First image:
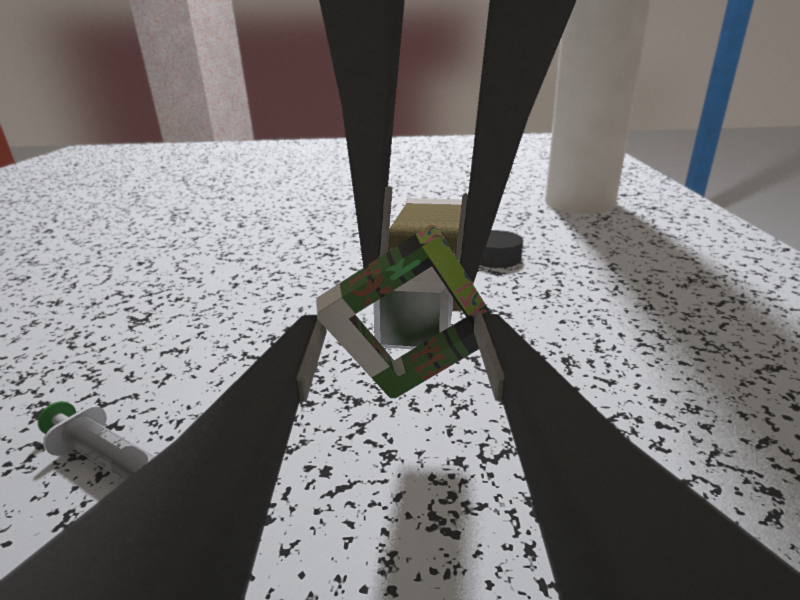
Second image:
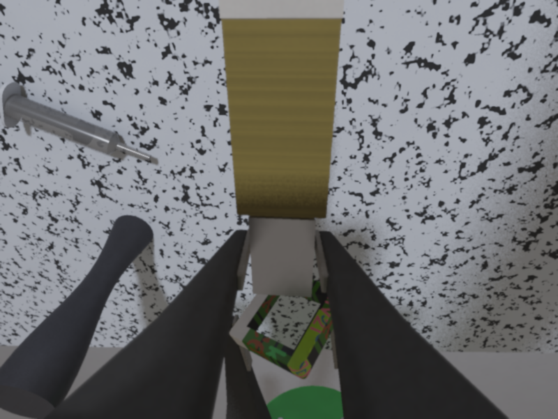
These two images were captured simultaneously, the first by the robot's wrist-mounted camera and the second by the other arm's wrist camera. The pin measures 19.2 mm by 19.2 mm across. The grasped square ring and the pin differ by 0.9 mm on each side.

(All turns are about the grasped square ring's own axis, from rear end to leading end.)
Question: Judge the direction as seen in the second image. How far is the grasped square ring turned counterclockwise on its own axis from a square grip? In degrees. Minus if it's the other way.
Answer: -31.1

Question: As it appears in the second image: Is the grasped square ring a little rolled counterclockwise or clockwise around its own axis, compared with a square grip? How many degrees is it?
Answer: 31.1° clockwise

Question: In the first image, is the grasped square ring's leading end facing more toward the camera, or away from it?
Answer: Away
